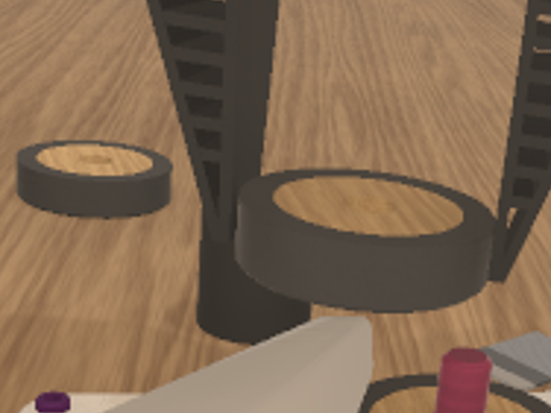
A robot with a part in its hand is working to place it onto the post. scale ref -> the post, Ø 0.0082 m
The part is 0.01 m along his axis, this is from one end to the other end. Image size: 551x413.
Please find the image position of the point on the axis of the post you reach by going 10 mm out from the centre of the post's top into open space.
[475, 295]
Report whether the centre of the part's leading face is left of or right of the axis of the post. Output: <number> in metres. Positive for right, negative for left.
-0.0176
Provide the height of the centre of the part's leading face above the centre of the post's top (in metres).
0.0109 m
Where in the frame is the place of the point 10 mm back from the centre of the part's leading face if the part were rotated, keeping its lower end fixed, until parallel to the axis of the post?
[369, 206]
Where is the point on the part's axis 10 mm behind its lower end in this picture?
[369, 206]
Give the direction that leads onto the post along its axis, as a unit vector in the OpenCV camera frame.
[-0.15, 0.92, 0.36]
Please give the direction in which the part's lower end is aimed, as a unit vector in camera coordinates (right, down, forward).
[-0.15, 0.92, 0.36]
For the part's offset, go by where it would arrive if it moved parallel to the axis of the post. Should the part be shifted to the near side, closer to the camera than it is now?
Yes
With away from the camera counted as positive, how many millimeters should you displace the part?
-4.2 mm
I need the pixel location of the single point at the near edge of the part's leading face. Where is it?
[352, 312]
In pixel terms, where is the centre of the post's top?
[467, 354]
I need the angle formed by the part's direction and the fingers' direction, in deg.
3°
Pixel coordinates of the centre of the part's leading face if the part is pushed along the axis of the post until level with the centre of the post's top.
[357, 331]
